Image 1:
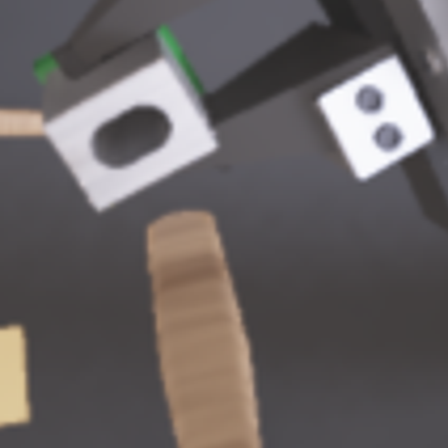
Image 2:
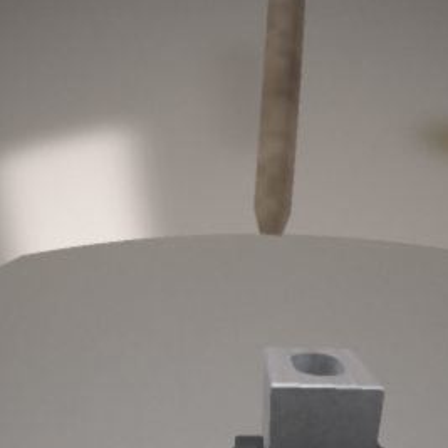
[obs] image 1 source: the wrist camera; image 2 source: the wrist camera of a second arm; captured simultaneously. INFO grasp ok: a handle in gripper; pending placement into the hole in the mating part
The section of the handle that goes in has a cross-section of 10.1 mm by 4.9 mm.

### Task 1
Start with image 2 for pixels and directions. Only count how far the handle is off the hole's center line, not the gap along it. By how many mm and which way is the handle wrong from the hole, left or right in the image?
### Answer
8.5 mm left
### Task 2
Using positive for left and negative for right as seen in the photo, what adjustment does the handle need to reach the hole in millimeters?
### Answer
-8.5 mm
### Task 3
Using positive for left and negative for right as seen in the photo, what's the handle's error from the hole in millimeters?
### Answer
+8.5 mm
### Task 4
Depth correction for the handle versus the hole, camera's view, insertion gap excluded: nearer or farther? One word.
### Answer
farther
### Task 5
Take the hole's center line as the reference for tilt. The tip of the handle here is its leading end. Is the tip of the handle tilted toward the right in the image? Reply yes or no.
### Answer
no
